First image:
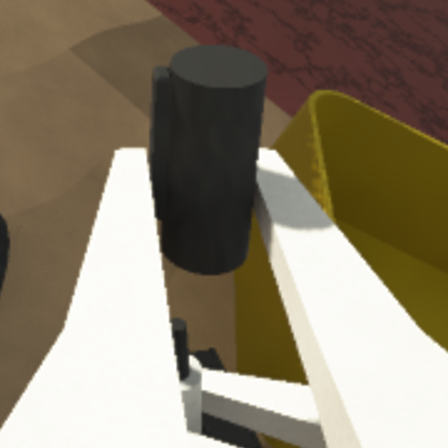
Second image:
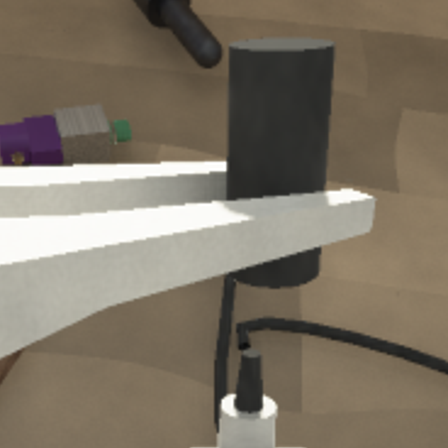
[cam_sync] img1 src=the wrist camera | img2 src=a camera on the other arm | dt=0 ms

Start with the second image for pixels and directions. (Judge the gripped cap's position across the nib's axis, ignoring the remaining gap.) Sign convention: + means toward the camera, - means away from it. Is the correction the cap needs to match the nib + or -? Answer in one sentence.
The correction is -.
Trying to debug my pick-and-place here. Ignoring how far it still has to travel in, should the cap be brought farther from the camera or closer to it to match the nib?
Farther
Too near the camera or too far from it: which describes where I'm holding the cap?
Too near the camera.
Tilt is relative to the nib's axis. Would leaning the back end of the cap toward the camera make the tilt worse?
Yes
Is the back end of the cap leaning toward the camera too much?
Yes
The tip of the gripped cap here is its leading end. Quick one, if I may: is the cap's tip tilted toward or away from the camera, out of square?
Away
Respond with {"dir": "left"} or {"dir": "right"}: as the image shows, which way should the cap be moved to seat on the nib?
{"dir": "left"}
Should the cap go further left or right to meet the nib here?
left
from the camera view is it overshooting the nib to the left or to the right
to the right
